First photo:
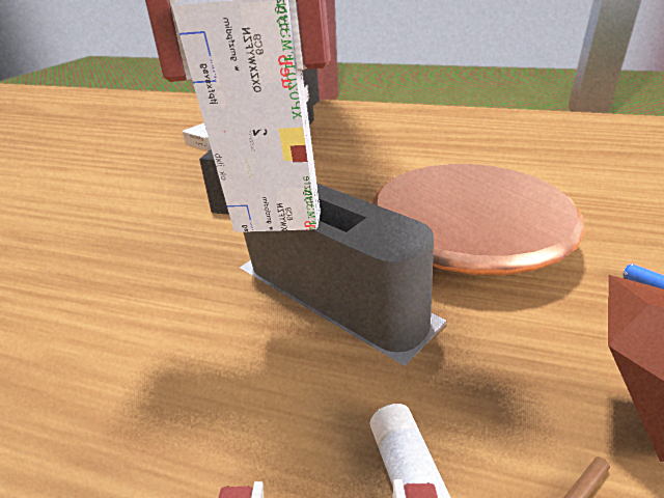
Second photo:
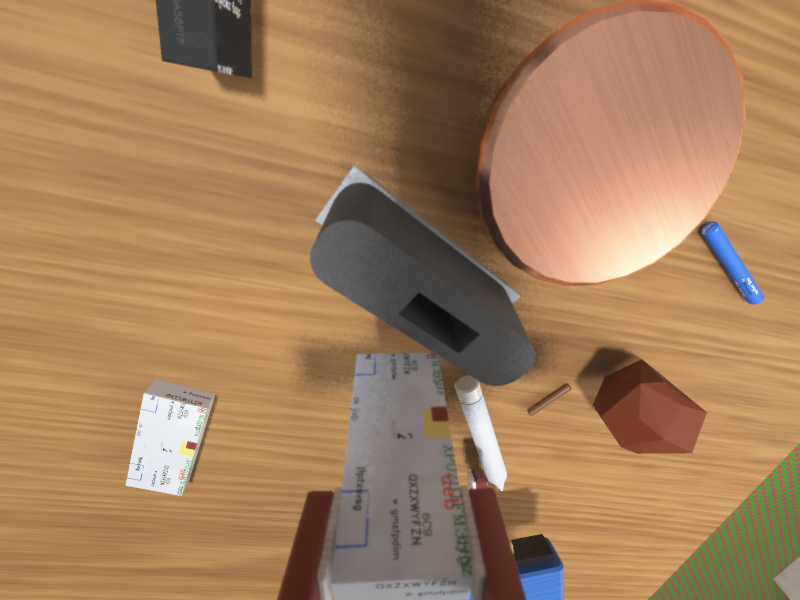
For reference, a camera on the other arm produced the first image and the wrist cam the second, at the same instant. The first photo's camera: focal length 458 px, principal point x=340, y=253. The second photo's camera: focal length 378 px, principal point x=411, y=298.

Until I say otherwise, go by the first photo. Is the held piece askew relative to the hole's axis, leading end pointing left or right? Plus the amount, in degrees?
left, 1 degree
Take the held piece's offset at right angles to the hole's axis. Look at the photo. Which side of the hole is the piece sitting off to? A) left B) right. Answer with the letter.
A
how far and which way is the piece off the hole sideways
20 mm left
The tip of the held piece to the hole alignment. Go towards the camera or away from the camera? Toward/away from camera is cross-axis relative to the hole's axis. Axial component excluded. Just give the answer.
away
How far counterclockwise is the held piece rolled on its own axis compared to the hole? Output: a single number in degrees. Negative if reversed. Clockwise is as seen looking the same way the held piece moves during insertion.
38
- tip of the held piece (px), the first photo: x=278, y=221
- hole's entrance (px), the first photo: x=326, y=212
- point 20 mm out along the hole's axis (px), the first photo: x=321, y=170
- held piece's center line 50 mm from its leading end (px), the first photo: x=252, y=96
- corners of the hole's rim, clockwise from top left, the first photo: x=289, y=207, x=310, y=195, x=366, y=217, x=346, y=232
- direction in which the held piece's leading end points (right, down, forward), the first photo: [0.08, 0.78, 0.62]
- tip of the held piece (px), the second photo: x=397, y=364
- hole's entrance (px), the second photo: x=440, y=324
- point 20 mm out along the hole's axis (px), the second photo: x=445, y=356
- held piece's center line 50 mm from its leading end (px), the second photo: x=400, y=477
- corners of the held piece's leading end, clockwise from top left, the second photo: x=356, y=354, x=437, y=352, x=436, y=374, x=358, y=376
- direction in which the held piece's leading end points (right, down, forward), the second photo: [-0.05, -0.53, 0.85]
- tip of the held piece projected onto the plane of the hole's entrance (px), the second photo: x=397, y=354
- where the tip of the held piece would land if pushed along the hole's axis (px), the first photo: x=280, y=235
